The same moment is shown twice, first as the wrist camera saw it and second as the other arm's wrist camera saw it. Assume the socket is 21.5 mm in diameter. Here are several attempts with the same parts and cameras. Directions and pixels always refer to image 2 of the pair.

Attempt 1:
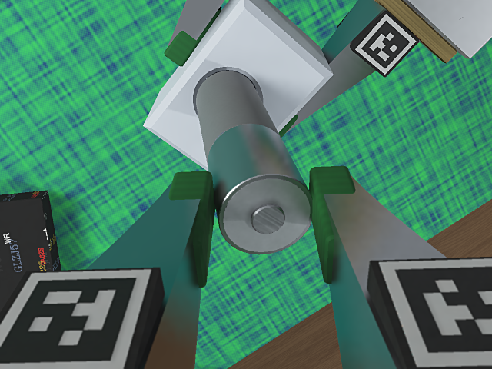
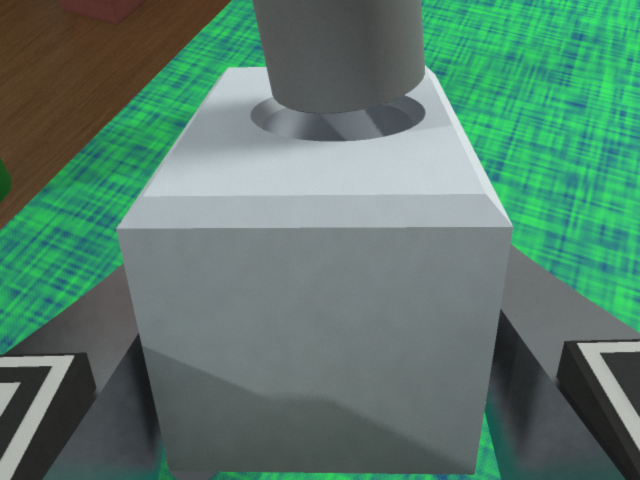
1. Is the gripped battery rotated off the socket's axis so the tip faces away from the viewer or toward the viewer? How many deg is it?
6° away

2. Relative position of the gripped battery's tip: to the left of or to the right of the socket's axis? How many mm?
1 mm right

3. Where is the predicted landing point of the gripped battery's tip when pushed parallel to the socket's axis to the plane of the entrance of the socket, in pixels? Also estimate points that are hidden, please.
(347, 113)

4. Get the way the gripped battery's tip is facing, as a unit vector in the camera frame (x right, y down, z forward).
[0.15, 0.80, 0.58]

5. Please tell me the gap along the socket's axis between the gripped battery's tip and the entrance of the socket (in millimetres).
4

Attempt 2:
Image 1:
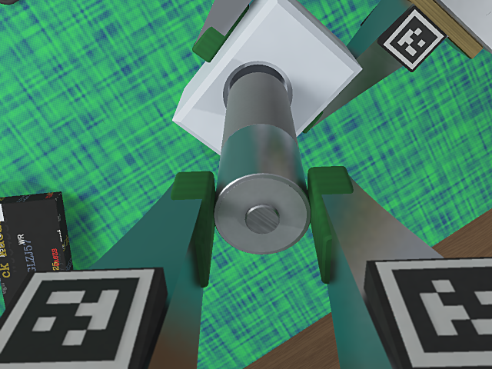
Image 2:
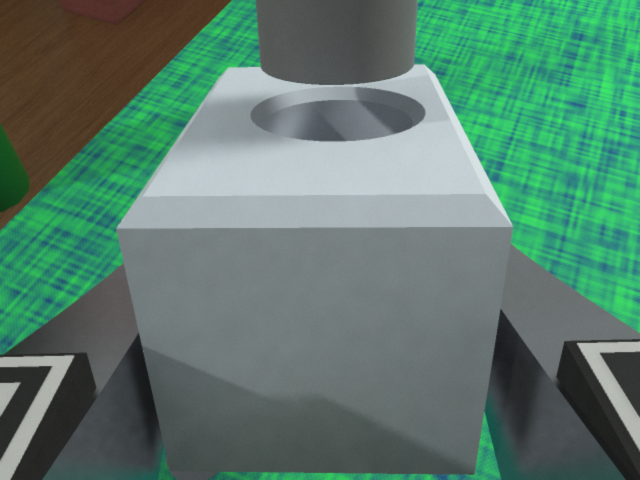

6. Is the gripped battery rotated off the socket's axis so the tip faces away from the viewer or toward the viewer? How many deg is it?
0°

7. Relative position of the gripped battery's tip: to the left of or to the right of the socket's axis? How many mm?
0 mm

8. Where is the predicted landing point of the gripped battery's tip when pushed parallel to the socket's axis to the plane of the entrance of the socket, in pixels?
(337, 110)

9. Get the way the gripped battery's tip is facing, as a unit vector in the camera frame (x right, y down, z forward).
[0.02, 0.87, 0.50]

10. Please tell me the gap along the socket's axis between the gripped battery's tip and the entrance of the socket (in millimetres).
6
